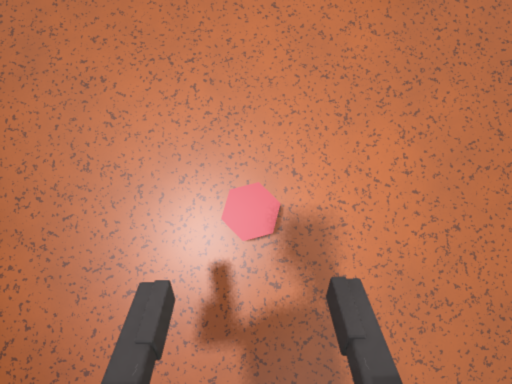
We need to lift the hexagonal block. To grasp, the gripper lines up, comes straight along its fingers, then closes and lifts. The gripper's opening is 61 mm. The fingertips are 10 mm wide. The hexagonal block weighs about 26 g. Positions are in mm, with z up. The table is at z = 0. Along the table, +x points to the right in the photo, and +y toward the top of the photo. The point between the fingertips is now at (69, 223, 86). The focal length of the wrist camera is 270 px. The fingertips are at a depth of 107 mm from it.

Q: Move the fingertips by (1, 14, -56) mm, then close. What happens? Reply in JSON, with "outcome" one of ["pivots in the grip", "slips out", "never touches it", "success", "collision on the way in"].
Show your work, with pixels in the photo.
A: Open fingertips: (201, 248) and (302, 246)
Their height above the table: 30 mm
Way in: clear.
Between the pads: nothing. They close 3 mm short of it.
Answer: {"outcome": "never touches it"}

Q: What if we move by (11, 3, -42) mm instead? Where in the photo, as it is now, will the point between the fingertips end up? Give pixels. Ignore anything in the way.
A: (270, 267)

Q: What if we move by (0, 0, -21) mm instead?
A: (250, 280)
